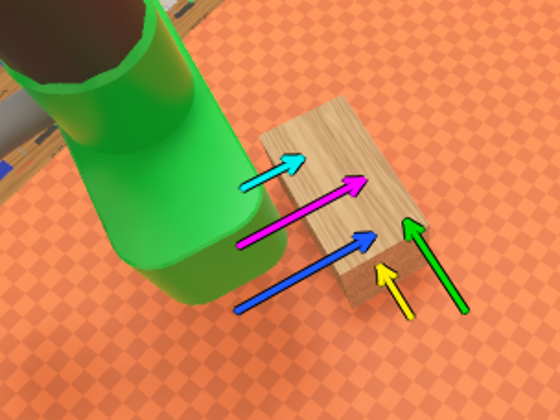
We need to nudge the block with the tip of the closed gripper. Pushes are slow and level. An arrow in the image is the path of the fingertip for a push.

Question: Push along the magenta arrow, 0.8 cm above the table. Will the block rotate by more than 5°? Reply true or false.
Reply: true
